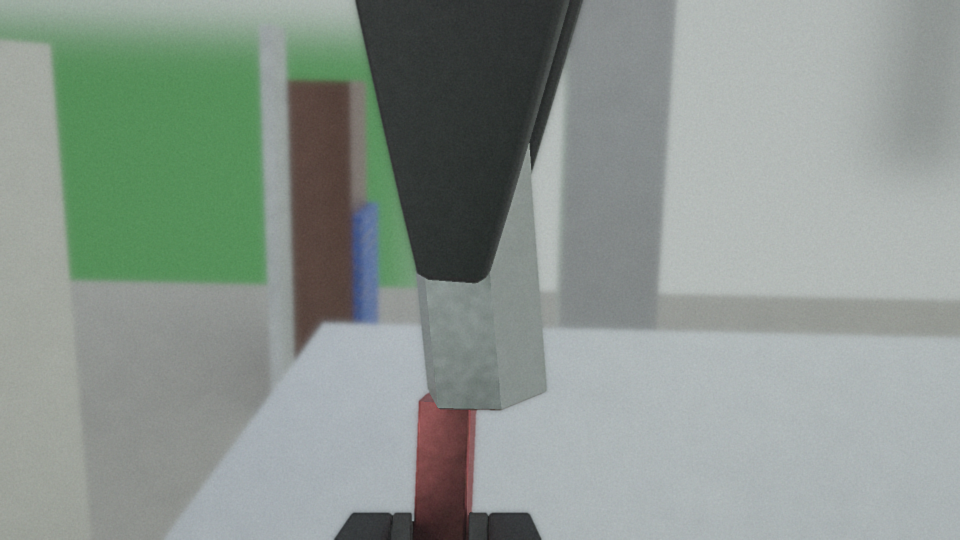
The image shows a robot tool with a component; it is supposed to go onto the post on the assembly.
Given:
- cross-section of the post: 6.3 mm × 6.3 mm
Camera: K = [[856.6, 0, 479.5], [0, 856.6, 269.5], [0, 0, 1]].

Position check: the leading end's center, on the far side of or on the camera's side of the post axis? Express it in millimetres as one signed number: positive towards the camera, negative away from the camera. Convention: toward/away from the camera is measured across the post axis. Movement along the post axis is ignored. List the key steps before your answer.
Leading end at [486, 392], post at [448, 398]
Gap along the axis ≈ 1.5 mm
Pushed straight on, it lands at [485, 404]
Its miss has a component of 4.5 px towards the camera
Scale that way ≈ 1.58 px/mm
Offset = 4.5 / 1.58 = 2.8 mm
Final answer: +2.8
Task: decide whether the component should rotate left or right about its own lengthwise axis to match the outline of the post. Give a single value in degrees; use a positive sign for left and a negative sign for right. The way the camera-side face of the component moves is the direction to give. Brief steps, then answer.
Across its leading end, its midline runs from [432, 400] to [538, 383]
Matched to the post, that would run from [432, 394] to [540, 389]
So it's rolled about 20° right
Final answer: +20
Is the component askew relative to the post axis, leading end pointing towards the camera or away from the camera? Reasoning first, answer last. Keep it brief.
If it were straight, the component would be seen about 80° from end-on
It's seen about 72° from end-on
Its rear end leans 80 - 72 = 8° towards the camera, so its leading end points away from the camera
Final answer: Away
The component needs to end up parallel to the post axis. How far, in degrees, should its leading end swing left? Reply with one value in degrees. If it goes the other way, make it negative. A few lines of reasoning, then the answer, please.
Leading end at [486, 392]
10 mm back along its center line: [478, 309]
If it were straight, that would be at [489, 306]
The difference has a component of 11.1 px left
At about 8.63 px/mm, that's 11.1 / 8.63 = 1.3 mm
Its rear end leans asin(1.3 / 10) = 7° that way, so its leading end points right
Final answer: +7
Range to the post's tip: 10.4 cm
